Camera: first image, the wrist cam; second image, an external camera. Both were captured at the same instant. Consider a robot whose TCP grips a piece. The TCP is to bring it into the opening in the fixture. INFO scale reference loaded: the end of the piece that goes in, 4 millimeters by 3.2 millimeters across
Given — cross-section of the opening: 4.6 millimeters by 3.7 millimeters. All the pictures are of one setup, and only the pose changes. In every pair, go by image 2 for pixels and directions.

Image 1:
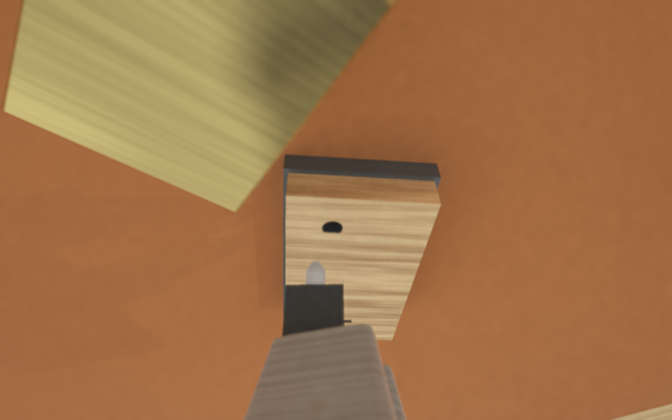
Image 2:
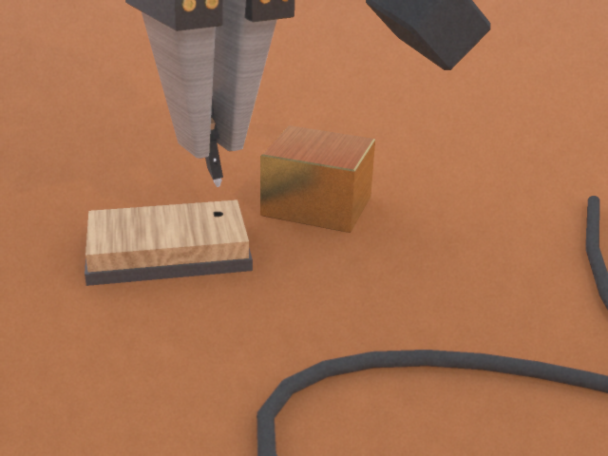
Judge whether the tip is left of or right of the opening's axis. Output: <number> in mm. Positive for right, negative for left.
+0.5
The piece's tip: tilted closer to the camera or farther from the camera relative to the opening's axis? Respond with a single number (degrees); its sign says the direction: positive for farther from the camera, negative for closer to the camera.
+0.9
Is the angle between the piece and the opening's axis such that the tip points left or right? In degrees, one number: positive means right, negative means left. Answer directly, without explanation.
+7.8
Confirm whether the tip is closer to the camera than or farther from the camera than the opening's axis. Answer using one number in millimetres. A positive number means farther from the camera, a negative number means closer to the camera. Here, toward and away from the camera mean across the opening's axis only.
+3.7
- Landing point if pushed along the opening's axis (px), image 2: [218, 209]
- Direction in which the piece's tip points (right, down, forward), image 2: [0.11, 0.85, 0.52]
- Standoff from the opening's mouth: 10.9 mm

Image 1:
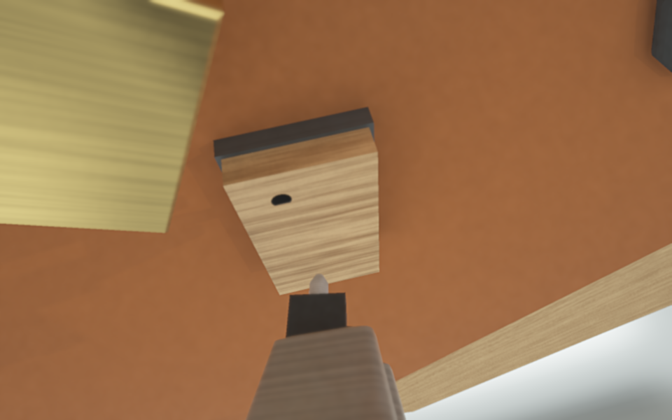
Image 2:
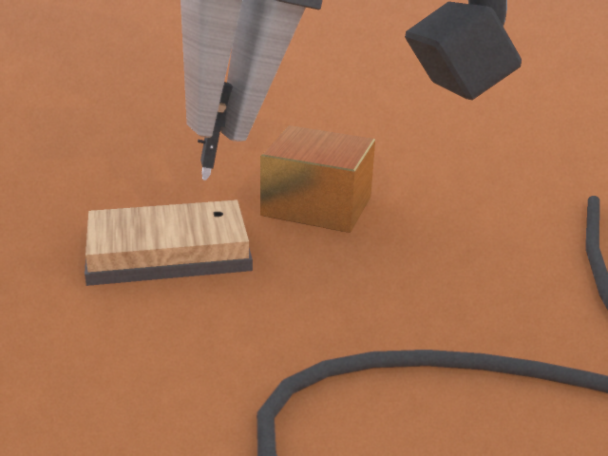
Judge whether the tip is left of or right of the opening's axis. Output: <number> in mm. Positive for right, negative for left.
-4.7
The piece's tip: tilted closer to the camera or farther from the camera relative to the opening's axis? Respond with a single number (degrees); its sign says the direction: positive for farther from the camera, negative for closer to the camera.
-11.7
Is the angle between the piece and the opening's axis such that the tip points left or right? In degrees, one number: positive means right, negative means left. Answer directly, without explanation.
-12.2
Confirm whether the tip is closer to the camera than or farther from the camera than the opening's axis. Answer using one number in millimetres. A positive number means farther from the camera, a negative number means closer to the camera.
-5.2
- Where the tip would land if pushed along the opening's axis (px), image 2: [205, 220]
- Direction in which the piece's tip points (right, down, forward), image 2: [-0.21, 0.94, 0.28]
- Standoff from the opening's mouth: 18.5 mm

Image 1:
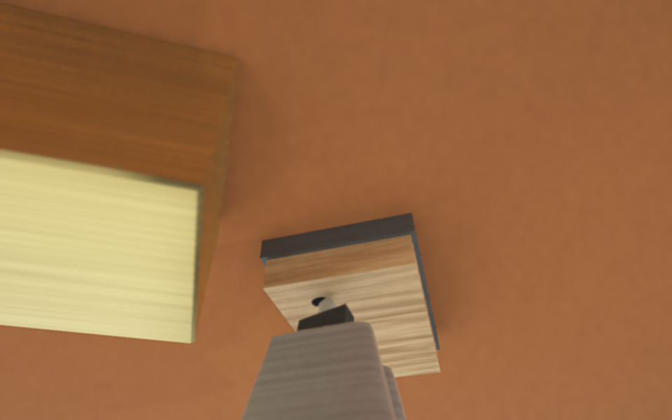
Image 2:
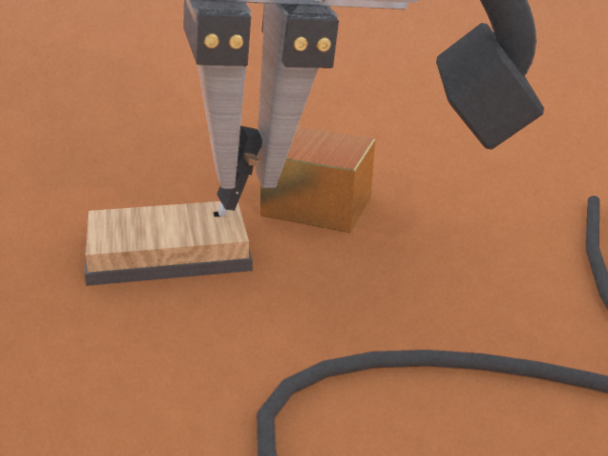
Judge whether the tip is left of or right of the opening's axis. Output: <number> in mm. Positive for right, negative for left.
+1.3
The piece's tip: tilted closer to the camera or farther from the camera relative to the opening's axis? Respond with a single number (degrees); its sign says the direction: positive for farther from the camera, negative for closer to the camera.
-0.6
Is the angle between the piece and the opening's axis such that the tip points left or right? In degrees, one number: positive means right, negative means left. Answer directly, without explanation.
-20.6
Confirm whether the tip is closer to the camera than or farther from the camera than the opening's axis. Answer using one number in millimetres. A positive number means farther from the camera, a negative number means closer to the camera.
-1.8
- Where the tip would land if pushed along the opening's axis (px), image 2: [220, 216]
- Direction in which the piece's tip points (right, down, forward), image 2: [-0.37, 0.83, 0.42]
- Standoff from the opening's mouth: 0.5 mm

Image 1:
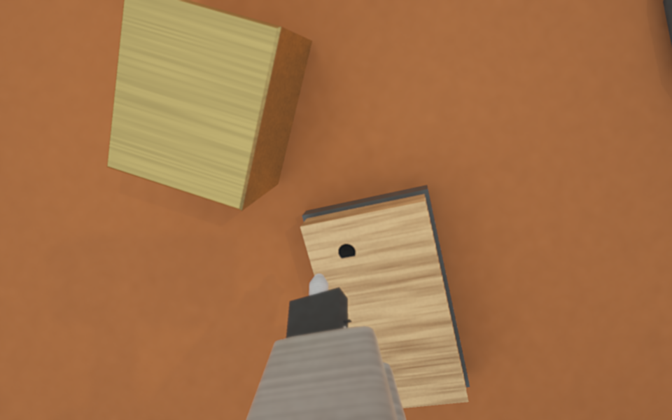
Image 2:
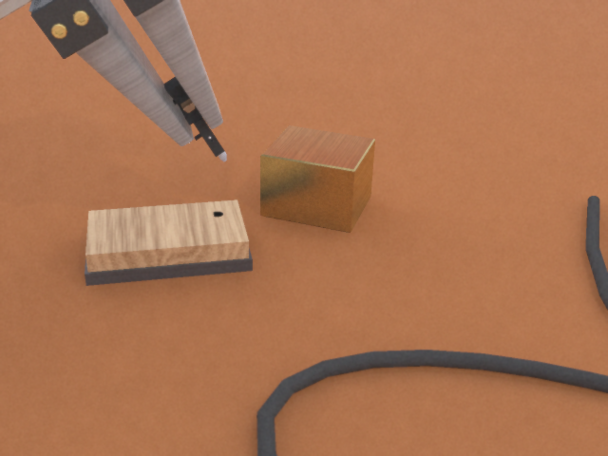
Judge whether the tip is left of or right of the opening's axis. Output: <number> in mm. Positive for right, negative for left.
+3.5
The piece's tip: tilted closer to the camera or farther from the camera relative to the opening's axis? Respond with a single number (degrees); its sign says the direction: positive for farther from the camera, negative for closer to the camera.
+4.8
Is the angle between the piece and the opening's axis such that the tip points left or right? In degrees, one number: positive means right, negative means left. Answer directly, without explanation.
+28.4
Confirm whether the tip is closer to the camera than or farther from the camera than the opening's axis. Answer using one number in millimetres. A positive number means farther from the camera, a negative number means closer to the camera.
+2.3
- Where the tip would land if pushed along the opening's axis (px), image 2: [226, 211]
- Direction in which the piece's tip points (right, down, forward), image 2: [0.44, 0.71, 0.55]
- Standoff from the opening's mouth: 22.7 mm
